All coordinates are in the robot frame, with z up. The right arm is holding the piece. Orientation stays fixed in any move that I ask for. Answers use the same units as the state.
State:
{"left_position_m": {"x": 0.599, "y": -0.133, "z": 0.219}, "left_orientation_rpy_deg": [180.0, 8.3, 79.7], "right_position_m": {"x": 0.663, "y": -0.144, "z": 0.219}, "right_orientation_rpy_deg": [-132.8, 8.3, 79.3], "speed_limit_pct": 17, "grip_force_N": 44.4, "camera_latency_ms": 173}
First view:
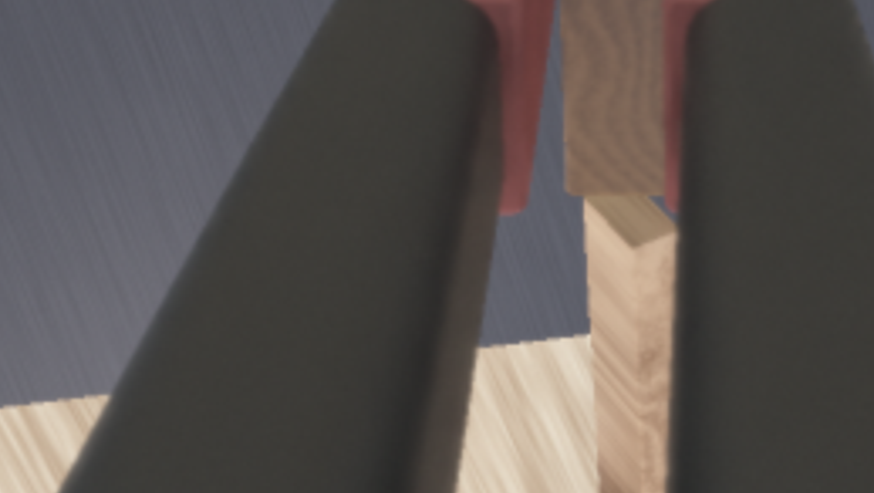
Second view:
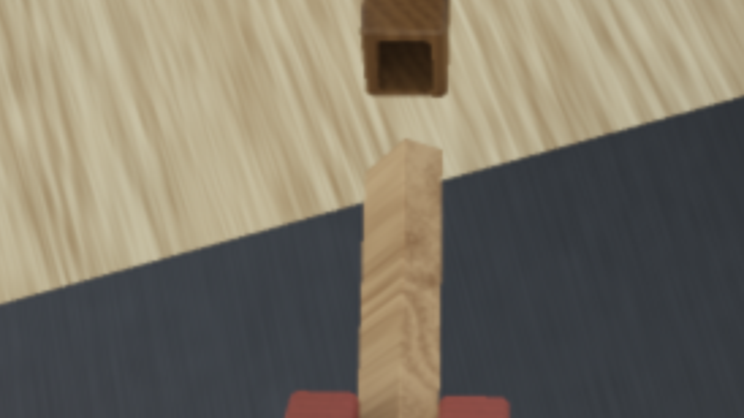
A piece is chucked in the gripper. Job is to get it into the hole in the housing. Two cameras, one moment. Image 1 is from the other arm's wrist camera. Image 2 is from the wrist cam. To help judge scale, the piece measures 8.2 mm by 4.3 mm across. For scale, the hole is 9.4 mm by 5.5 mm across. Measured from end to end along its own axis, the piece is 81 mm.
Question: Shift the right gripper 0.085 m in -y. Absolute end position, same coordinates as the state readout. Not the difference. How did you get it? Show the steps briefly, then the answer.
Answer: Now at {"x": 0.663, "y": -0.144, "z": 0.219}
Move by {"x": 0.000, "y": -0.085, "z": 0.000}
x: 0.663 + 0.000 = 0.663
y: -0.144 - 0.085 = -0.229
z: 0.219 + 0.000 = 0.219
So: {"x": 0.663, "y": -0.229, "z": 0.219}
